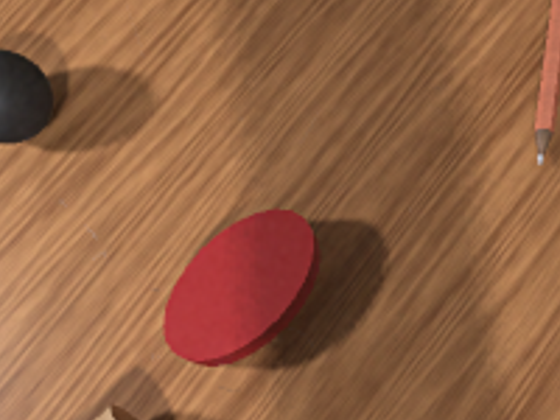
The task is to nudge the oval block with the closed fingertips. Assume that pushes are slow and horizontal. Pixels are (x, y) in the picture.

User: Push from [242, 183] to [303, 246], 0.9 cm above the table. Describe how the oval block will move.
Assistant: It slides, and turns clockwise by about 35° (seen from above).
